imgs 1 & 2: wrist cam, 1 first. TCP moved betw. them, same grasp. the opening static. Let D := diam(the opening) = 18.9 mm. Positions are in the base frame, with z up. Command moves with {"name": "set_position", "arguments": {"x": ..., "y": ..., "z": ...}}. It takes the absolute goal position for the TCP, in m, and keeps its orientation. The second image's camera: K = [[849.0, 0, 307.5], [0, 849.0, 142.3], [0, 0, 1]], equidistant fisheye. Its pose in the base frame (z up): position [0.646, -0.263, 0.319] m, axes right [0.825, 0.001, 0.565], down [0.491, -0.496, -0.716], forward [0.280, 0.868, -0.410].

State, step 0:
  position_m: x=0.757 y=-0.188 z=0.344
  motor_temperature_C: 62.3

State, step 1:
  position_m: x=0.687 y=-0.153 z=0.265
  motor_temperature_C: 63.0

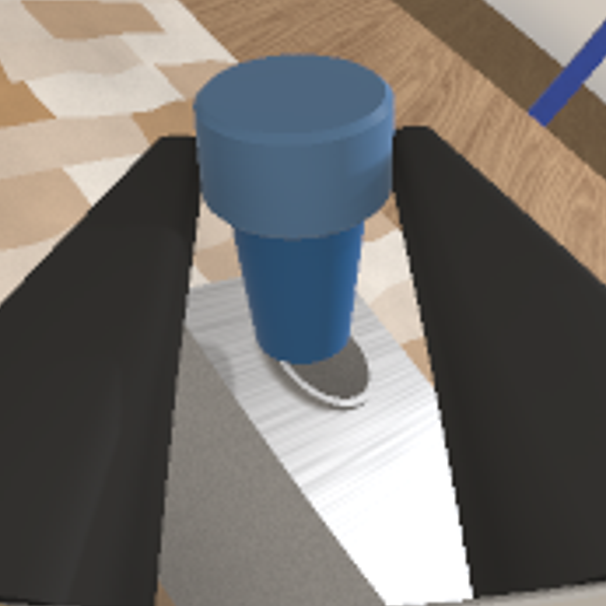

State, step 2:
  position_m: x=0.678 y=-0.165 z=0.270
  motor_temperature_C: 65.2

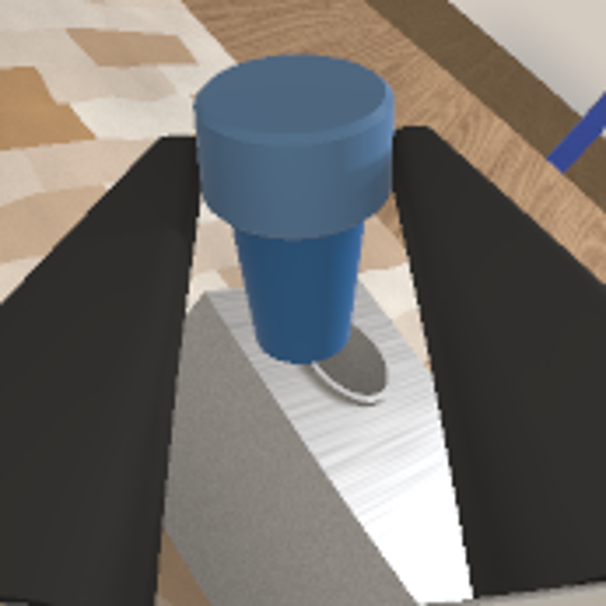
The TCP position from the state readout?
x=0.678 y=-0.165 z=0.270
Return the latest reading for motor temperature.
65.2 C
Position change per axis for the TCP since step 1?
x=-0.009 y=-0.012 z=0.005
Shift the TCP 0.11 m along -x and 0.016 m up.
{"name": "set_position", "arguments": {"x": 0.568, "y": -0.165, "z": 0.286}}
